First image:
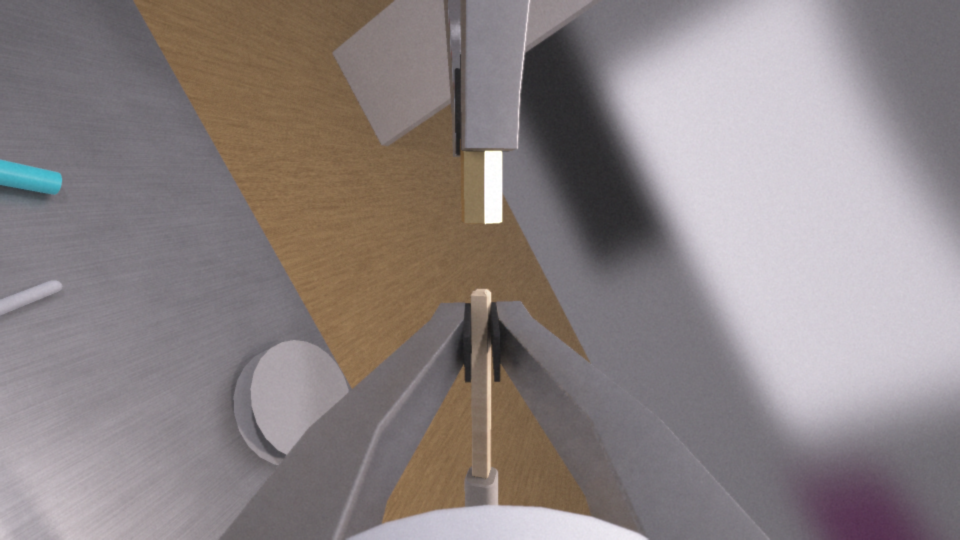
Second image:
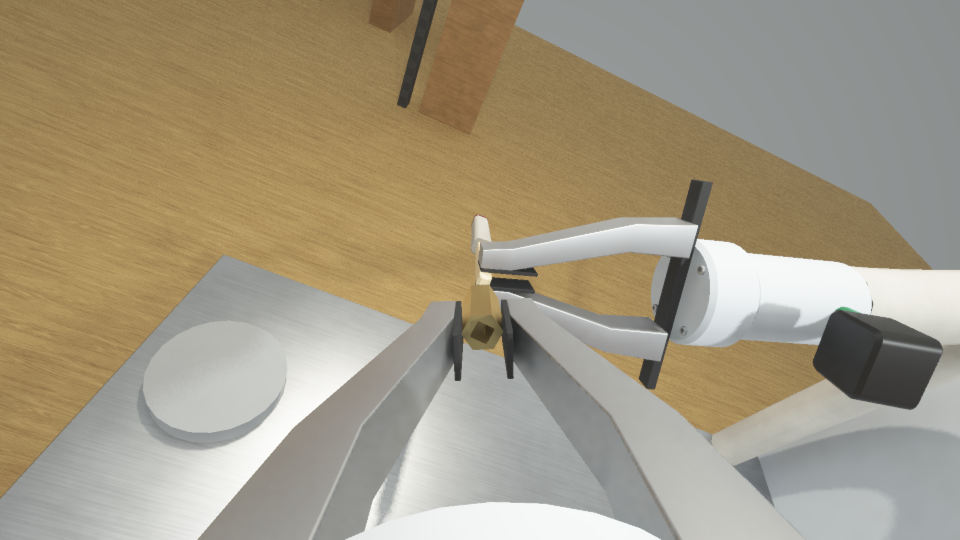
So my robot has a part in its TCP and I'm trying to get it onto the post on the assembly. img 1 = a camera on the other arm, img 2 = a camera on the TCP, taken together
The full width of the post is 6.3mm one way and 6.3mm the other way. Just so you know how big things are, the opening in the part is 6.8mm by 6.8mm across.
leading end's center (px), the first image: (481, 222)
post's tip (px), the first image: (480, 290)
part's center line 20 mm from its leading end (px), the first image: (480, 165)
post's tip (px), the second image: (483, 282)
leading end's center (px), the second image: (480, 298)
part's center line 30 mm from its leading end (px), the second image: (482, 327)
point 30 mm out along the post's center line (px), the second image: (485, 304)
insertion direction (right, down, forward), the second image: [-0.01, -0.28, 0.96]
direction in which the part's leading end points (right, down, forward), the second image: [-0.01, -0.28, 0.96]
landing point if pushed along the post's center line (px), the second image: (480, 281)
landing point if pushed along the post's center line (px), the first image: (481, 288)
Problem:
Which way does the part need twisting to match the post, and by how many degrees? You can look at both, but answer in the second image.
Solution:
Counterclockwise, 7°
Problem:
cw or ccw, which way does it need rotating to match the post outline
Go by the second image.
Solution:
ccw
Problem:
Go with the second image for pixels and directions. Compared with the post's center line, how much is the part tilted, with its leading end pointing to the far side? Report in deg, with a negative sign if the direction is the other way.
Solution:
0
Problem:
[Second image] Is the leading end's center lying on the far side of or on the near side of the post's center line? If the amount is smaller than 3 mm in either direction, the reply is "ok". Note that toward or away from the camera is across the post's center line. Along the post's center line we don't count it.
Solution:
ok
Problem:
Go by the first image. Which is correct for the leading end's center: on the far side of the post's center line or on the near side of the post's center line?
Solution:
far side
